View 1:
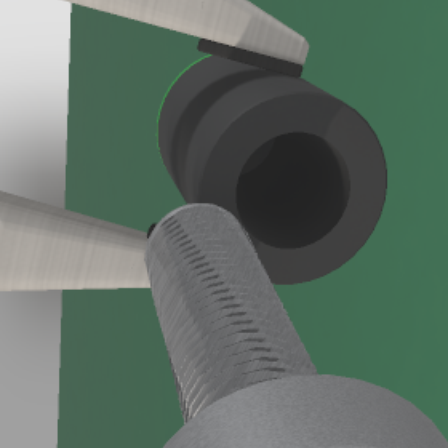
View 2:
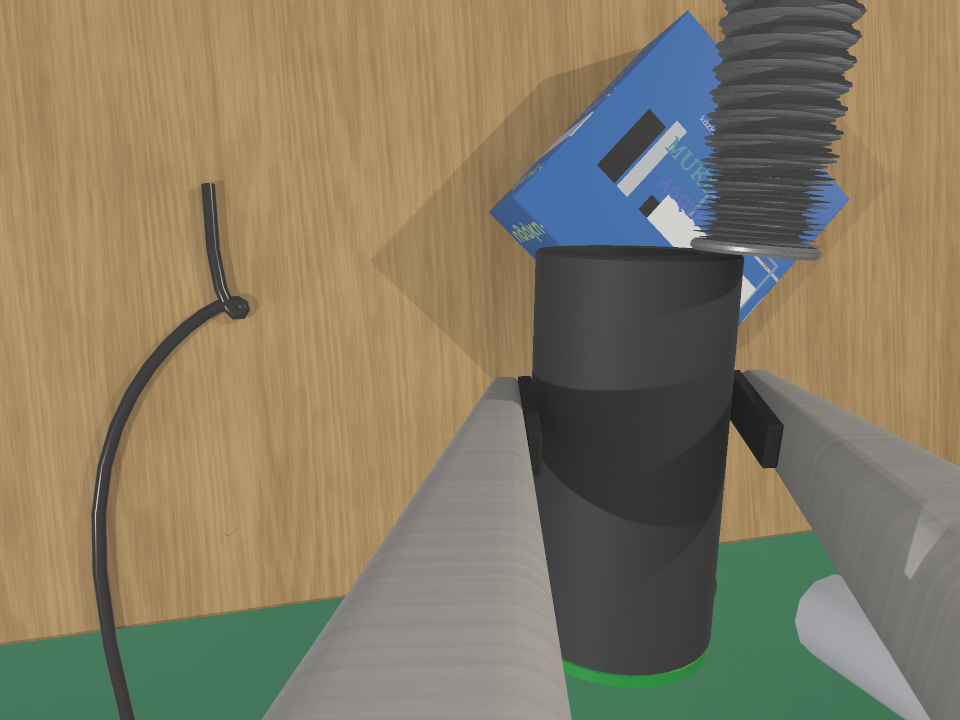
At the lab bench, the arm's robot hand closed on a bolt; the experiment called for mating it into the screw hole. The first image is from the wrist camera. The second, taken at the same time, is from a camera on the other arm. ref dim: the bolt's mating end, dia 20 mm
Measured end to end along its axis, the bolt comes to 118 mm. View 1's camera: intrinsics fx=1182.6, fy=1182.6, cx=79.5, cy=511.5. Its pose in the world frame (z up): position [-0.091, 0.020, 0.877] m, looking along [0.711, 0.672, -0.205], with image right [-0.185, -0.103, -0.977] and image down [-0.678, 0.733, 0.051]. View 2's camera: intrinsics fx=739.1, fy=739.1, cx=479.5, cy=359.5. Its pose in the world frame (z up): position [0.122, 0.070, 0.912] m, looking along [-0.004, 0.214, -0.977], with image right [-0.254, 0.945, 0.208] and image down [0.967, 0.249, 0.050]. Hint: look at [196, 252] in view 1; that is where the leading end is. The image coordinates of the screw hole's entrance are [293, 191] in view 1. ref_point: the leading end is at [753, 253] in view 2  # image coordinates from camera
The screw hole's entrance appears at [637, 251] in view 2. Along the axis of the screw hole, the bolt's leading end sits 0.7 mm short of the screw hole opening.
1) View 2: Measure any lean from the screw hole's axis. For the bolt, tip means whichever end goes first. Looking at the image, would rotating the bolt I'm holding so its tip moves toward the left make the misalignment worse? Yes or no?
Yes

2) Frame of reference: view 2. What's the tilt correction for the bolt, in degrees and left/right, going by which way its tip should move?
3.6° right

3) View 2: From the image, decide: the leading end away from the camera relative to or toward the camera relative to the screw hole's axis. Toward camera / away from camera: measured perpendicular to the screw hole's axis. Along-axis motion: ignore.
toward

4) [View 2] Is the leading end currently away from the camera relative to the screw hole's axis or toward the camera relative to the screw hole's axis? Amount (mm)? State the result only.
toward, 9.4 mm
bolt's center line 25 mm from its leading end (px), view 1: [214, 299]
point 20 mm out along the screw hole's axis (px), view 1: [317, 216]
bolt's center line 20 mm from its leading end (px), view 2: [774, 119]
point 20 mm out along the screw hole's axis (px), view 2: [644, 131]
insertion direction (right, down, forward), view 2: [-0.01, 0.98, 0.21]
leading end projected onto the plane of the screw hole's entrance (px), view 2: [752, 258]
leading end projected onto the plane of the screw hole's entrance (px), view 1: [196, 251]

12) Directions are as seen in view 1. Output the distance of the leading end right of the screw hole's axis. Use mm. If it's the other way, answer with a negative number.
-17.4

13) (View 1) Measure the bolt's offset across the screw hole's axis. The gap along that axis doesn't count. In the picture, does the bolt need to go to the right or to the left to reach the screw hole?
It needs to go to the right.
